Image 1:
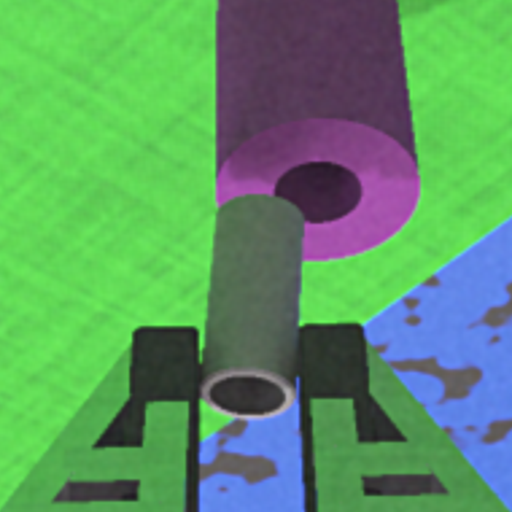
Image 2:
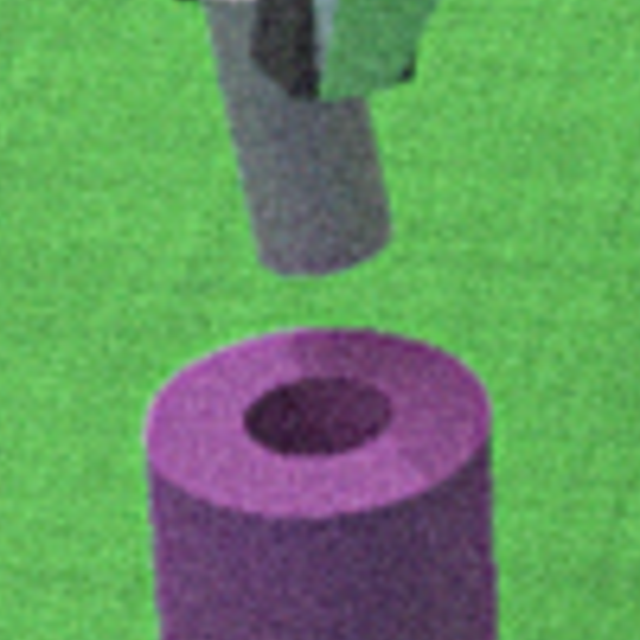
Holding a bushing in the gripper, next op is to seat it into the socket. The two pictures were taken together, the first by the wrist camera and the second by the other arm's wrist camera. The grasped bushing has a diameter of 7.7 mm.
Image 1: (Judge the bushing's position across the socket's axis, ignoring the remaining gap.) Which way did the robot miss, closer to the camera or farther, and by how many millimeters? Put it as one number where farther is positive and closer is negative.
-4 mm

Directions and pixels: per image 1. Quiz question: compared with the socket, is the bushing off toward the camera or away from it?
Toward it

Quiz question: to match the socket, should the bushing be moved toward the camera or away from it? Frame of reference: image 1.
Away from it

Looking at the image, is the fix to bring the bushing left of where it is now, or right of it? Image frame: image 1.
The fix is to bring it right.

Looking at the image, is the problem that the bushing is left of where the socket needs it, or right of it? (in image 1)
It's left of it.

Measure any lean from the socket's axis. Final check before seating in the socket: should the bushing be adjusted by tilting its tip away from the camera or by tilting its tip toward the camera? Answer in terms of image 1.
It should be adjusted by tilting its tip 6.2° away from the camera.

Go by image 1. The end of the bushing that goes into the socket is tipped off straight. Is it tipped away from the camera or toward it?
toward

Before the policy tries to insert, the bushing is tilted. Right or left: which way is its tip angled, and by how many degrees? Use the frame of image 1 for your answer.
Right, 4.5 degrees

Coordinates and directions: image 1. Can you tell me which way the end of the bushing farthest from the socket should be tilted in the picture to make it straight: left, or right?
Right

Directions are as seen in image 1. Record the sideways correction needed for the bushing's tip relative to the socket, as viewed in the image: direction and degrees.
Left, 4.5°
